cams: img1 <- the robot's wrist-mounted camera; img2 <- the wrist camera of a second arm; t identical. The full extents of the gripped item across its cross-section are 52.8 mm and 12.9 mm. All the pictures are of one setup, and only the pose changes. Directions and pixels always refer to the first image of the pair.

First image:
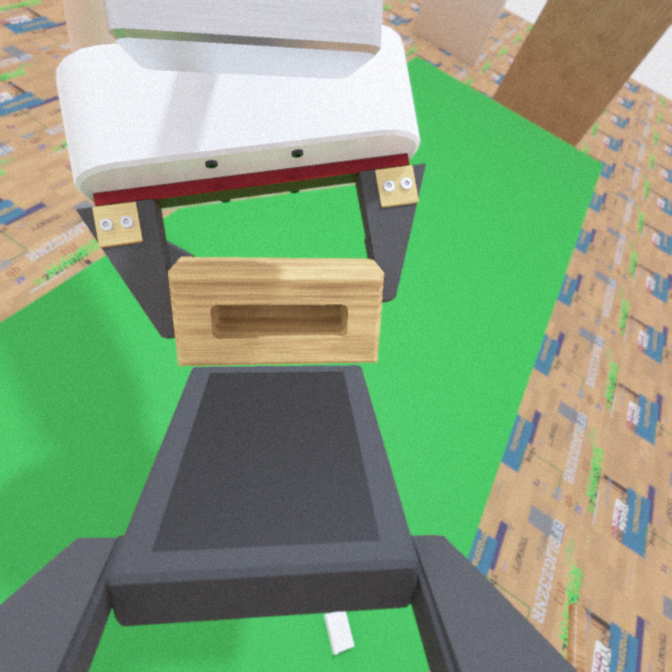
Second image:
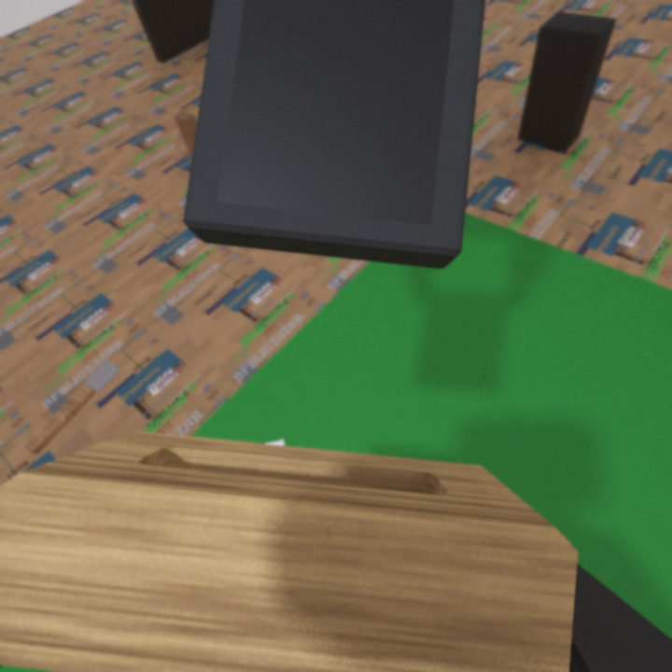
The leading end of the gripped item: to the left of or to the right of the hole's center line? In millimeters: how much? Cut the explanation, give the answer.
1 mm left
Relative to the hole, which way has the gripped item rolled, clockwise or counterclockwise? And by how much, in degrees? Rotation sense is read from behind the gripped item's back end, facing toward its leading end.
0°
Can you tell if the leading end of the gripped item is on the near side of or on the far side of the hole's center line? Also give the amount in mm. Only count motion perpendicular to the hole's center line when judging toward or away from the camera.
4 mm to the far side
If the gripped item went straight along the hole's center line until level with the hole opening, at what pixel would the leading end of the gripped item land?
(279, 331)
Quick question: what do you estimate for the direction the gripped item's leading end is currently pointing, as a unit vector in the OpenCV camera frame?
[-0.09, -0.43, 0.90]

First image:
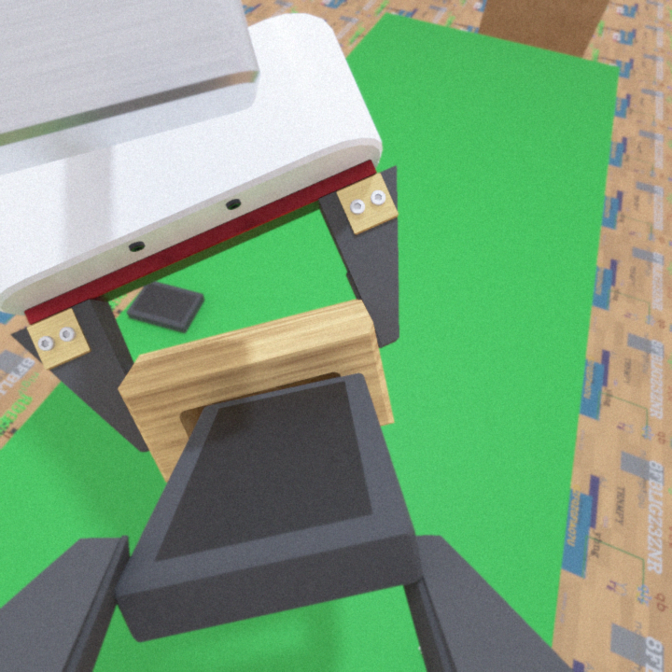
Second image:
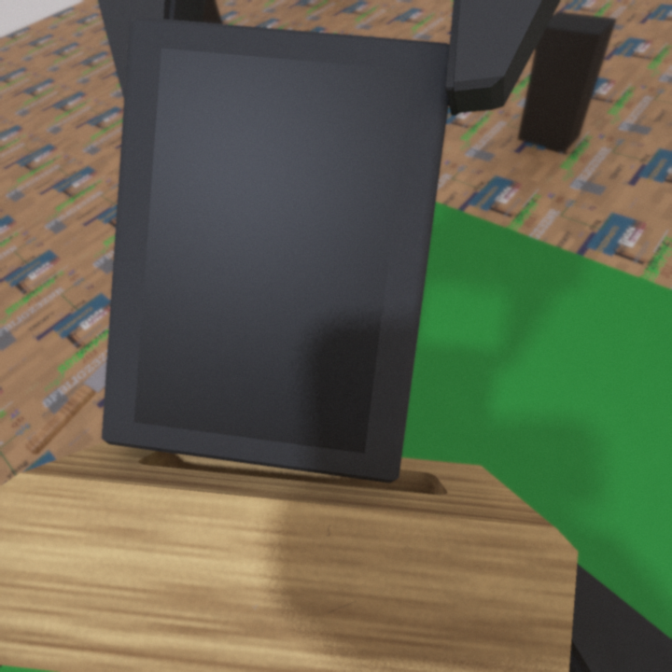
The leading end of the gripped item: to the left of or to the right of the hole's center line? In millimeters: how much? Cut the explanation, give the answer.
7 mm right
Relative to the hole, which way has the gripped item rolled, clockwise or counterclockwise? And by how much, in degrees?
2° clockwise
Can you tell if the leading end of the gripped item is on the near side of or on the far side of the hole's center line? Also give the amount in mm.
3 mm to the near side
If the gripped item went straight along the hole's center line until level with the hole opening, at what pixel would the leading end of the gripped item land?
(287, 402)
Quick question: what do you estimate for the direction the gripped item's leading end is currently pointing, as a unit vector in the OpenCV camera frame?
[-0.06, -0.29, 0.95]
